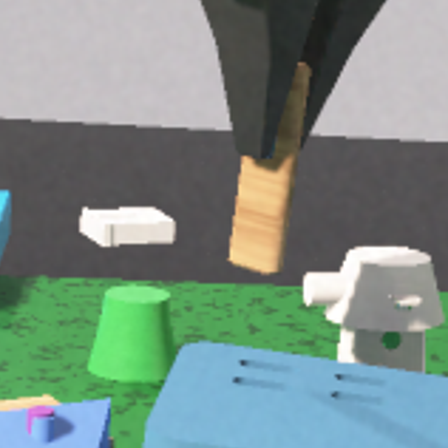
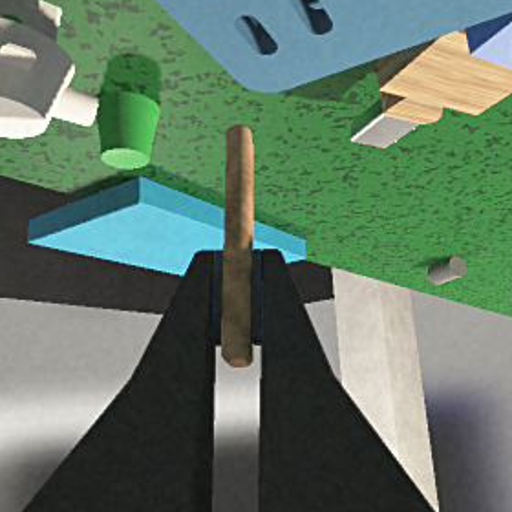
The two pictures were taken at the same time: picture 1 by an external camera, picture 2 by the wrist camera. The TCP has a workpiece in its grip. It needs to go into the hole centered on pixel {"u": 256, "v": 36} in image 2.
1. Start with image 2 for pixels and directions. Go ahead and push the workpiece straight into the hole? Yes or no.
No. Twist the workpiece 27° counterclockwise, as seen from its rear end. Shift the workpiece 3.4 mm right and 9.8 mm towards the camera. Then push it straight in.

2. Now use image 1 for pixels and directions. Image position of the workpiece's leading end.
(255, 268)

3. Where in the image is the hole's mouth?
(268, 366)

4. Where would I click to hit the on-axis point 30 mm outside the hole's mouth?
(287, 236)

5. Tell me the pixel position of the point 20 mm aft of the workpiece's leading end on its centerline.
(266, 182)

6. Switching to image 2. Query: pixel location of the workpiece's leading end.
(240, 138)

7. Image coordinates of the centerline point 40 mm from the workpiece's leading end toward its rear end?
(238, 321)

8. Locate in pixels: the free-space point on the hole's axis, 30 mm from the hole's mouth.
(256, 158)

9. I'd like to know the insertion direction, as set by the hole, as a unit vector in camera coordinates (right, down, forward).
[-0.03, -0.92, 0.38]

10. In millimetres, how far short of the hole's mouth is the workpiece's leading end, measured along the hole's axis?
19.6 mm

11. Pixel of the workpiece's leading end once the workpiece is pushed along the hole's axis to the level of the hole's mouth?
(241, 65)

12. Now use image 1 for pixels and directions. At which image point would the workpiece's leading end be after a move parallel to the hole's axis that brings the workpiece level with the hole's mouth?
(243, 351)
